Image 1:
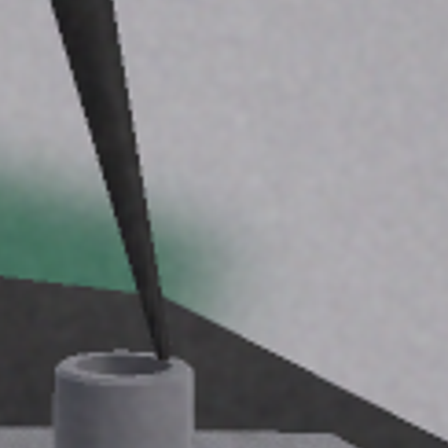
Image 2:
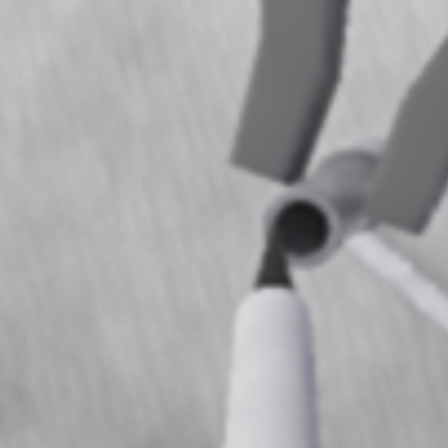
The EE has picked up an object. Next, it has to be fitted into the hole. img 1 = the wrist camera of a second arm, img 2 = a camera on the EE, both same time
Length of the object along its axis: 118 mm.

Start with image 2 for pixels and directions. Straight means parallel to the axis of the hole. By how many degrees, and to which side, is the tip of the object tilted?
12.2° to the left
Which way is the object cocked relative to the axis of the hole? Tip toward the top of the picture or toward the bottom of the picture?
Up
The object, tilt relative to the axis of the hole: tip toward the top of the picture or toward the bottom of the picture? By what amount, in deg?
Up, 6.3°
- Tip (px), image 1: (165, 358)
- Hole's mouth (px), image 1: (123, 364)
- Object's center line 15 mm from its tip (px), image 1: (123, 180)
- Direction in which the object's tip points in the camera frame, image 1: [0.23, 0.97, 0.06]
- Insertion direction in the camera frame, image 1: [-0.01, 1.00, 0.10]
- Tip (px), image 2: (274, 227)
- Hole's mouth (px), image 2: (301, 228)
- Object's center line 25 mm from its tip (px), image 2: (274, 282)
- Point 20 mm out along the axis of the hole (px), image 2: (268, 252)
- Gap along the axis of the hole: 0 mm
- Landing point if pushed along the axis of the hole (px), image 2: (275, 227)
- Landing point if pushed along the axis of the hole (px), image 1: (165, 362)
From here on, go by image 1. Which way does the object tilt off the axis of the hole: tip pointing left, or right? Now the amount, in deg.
Right, 13.7°
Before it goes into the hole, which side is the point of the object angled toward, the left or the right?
It's angled toward the right.
